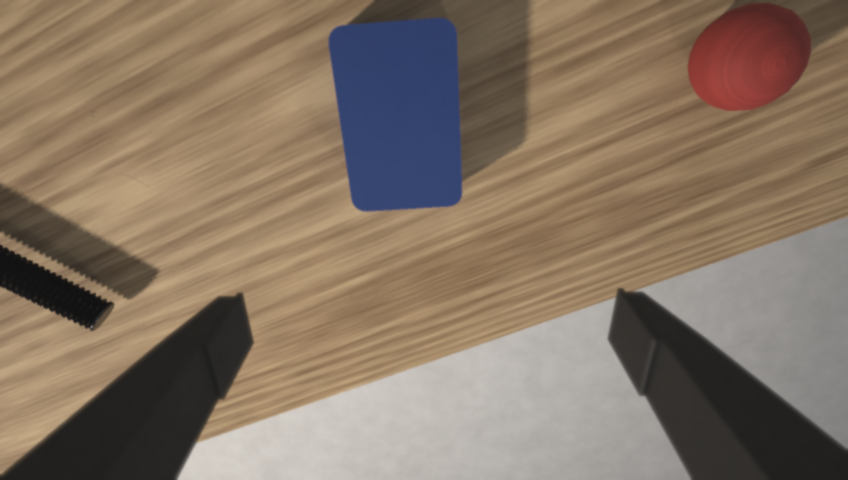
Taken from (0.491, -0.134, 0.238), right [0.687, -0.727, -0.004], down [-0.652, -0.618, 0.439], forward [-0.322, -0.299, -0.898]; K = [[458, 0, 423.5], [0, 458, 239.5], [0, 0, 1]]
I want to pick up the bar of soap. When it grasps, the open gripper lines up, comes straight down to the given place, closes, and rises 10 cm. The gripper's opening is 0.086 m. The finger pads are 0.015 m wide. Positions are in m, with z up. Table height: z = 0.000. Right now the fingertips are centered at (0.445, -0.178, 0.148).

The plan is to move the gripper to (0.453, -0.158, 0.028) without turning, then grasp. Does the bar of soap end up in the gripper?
No.

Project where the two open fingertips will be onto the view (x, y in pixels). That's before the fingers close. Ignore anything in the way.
(312, 127) and (502, 124)

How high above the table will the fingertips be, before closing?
0.028 m

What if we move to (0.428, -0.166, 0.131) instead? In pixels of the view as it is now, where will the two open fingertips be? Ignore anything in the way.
(198, 291) and (510, 287)

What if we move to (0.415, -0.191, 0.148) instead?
(226, 412) and (549, 409)

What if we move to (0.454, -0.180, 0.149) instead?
(274, 302) and (647, 298)

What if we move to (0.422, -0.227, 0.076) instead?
(372, 316) and (574, 314)

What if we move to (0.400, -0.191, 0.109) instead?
(246, 349) and (489, 347)

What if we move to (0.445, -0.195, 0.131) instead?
(321, 315) and (626, 312)

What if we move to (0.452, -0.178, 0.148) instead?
(266, 299) and (636, 295)

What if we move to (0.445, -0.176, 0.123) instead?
(272, 259) and (573, 256)
